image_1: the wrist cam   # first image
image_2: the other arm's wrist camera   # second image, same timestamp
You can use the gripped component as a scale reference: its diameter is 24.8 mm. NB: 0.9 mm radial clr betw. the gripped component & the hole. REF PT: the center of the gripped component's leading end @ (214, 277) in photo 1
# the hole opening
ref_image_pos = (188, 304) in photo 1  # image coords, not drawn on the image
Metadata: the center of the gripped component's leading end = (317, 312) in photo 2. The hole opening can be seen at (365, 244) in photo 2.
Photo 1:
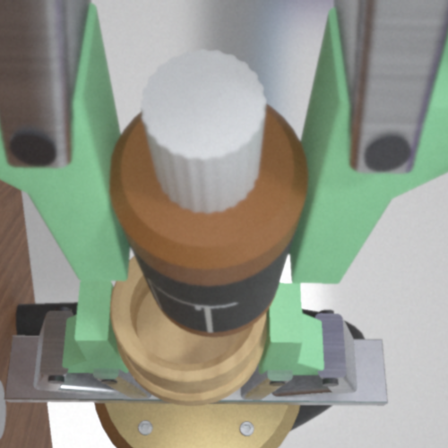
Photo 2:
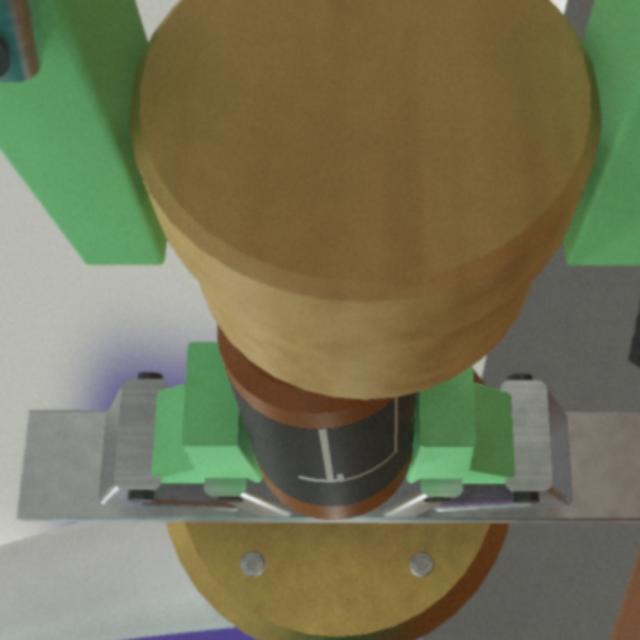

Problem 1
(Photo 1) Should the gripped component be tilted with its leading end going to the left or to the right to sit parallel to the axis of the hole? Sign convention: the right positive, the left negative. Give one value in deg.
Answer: -2
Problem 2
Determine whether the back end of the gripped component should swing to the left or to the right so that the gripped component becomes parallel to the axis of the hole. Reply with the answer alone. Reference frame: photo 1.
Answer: Right
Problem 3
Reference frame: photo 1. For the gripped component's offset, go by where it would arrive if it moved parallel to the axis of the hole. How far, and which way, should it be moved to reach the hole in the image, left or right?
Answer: 5.7 mm left
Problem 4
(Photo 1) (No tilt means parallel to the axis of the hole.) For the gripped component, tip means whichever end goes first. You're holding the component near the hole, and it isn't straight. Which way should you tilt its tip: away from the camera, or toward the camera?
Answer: toward
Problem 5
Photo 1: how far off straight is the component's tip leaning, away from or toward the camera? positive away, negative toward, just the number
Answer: +4°
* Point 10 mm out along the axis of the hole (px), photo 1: (186, 287)
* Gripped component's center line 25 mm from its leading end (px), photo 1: (211, 224)
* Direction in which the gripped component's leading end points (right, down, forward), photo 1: [0.02, 0.24, 0.97]
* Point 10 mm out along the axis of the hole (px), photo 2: (365, 290)
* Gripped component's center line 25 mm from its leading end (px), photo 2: (329, 403)
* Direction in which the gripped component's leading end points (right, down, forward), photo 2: [-0.02, -0.49, -0.87]
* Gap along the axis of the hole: 15.4 mm
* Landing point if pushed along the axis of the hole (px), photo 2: (310, 244)
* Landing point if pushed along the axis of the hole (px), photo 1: (214, 304)
